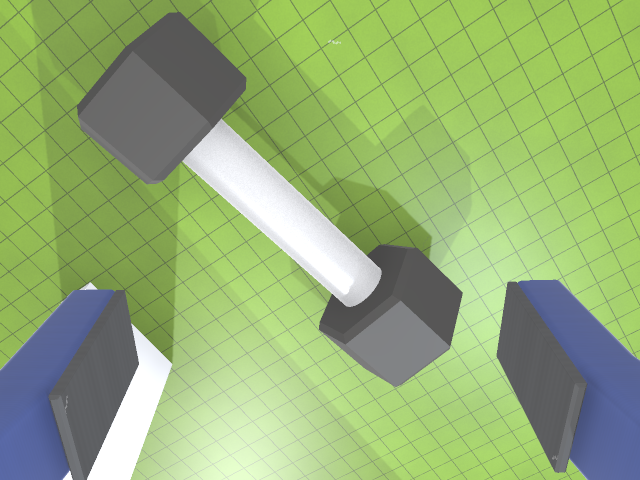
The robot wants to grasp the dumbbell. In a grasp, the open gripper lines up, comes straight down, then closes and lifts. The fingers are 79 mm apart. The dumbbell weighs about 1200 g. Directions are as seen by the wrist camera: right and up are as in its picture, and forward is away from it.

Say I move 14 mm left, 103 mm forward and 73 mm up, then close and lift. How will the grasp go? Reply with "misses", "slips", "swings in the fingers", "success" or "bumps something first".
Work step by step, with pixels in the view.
Open fingertips: (186, 105) and (382, 101)
Their height above the table: 28 mm
Way in: a finger hits the dumbbell at (169, 144).
Answer: bumps something first

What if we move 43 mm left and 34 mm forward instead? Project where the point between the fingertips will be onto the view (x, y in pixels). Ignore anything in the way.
(163, 304)

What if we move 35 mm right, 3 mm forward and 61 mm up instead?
(475, 43)

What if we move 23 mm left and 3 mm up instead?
(210, 307)
